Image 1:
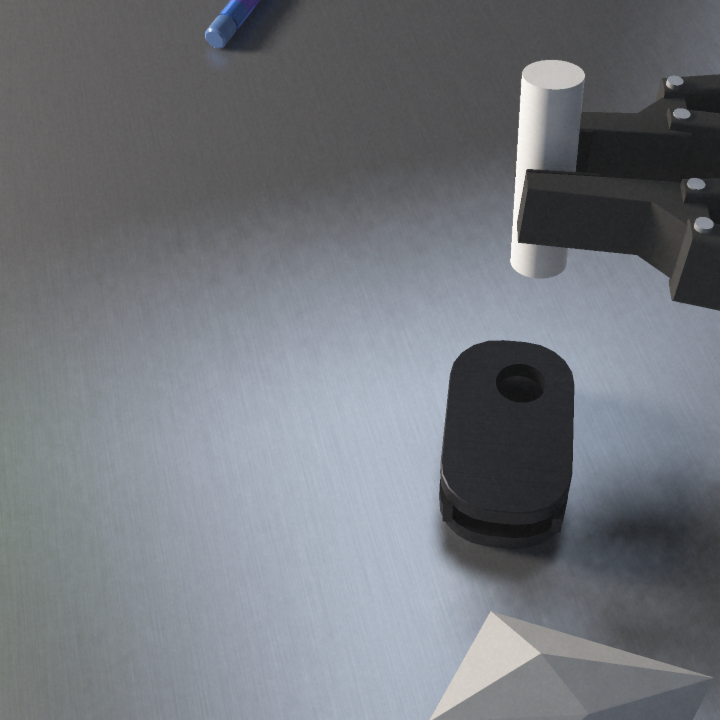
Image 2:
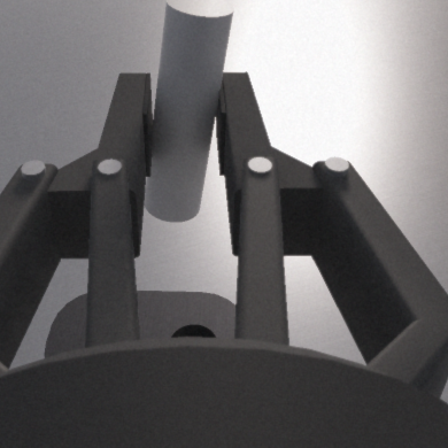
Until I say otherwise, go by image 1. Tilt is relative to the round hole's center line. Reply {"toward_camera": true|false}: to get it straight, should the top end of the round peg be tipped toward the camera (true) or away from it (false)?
{"toward_camera": true}

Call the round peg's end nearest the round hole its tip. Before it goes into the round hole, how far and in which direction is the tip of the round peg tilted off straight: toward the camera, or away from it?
10° toward the camera

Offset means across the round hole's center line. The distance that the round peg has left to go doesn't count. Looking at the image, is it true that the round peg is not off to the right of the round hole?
No

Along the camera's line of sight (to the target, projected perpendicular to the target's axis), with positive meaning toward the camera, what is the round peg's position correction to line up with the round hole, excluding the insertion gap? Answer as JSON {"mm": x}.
{"mm": -3.6}

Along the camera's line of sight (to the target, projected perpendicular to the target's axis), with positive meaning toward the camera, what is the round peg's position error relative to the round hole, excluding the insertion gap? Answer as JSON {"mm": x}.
{"mm": 3.6}

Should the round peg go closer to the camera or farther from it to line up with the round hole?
Farther

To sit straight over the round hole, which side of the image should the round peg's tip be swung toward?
Left
